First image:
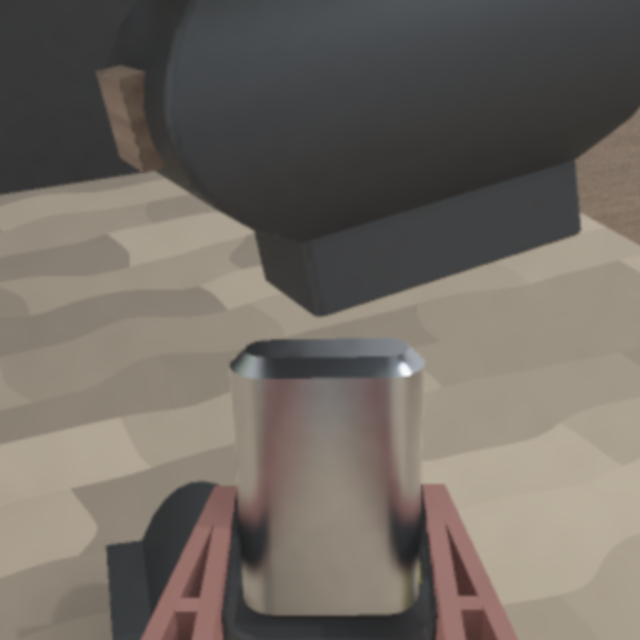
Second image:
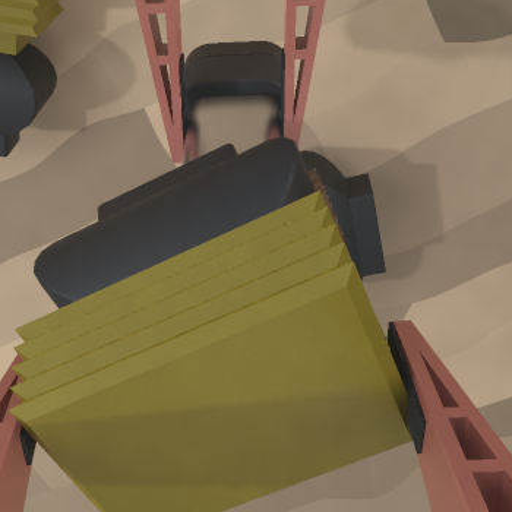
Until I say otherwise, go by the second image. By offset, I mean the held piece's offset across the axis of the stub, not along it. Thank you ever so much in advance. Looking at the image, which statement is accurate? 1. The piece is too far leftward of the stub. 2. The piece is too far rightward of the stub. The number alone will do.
1
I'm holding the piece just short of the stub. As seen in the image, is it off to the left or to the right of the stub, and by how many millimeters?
To the left, 11 mm
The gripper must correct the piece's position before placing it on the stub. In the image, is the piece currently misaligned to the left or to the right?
To the left
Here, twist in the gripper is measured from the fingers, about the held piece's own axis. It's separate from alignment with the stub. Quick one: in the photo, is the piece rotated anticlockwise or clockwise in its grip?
It's rotated anticlockwise in its grip.
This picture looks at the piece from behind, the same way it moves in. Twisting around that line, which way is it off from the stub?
Counterclockwise.
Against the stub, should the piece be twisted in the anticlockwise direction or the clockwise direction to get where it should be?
clockwise
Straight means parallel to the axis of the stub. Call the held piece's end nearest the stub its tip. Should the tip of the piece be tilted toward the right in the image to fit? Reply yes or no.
yes
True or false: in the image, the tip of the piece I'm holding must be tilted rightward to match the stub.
True
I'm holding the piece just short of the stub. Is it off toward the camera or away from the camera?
It's off away from the camera.
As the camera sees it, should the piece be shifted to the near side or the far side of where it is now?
the near side
